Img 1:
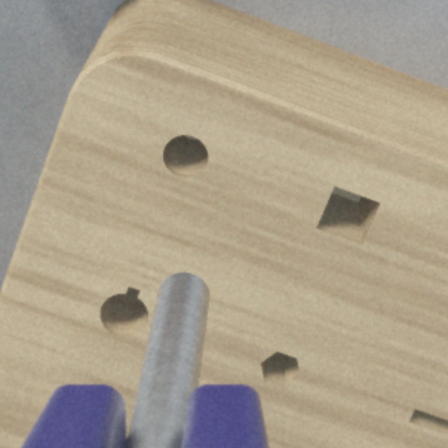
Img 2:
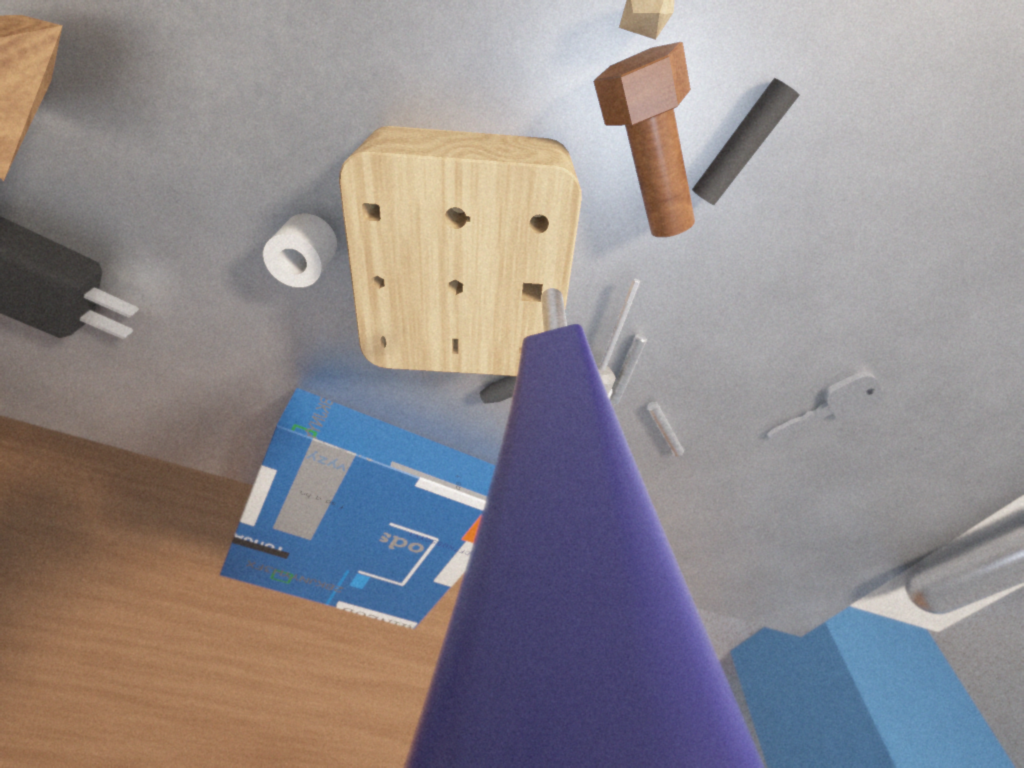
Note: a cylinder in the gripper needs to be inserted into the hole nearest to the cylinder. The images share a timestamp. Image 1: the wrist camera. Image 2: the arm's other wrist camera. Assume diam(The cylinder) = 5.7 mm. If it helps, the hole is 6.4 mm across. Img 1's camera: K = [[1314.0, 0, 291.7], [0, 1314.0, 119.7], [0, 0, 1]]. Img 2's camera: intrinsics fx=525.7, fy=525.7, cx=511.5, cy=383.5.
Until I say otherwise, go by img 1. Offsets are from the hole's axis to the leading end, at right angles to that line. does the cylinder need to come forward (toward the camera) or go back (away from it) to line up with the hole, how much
back, 1.7 mm

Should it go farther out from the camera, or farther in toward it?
Farther out from the camera, 1.7 mm.

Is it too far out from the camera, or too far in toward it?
Too far in toward the camera, 1.7 mm.

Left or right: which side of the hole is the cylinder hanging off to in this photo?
right

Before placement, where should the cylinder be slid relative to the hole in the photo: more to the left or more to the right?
It should be slid more to the left.
